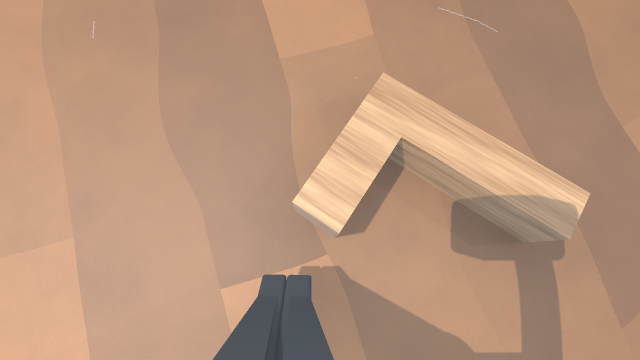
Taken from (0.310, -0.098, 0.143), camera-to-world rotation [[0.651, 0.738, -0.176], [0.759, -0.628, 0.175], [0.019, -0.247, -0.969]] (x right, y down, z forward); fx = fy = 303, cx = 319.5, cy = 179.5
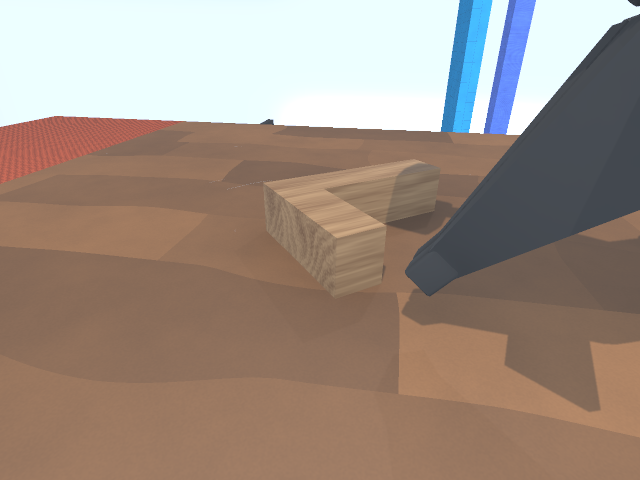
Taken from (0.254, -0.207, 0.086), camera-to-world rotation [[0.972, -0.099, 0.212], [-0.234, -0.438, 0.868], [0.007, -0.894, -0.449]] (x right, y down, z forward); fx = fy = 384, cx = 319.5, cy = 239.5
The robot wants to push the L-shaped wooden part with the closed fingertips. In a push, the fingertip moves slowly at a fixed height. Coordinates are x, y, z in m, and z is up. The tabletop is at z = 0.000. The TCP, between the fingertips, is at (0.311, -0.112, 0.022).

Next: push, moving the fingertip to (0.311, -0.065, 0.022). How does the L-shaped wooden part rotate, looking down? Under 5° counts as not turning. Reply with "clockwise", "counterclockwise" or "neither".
neither

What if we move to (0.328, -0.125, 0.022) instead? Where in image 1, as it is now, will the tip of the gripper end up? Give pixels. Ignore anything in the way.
(289, 347)

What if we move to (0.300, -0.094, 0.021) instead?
(305, 231)

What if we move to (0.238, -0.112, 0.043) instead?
(150, 124)

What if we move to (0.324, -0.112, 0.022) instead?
(308, 312)

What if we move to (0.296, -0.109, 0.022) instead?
(268, 247)

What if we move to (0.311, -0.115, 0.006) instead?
(285, 286)

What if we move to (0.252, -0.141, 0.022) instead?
(136, 216)
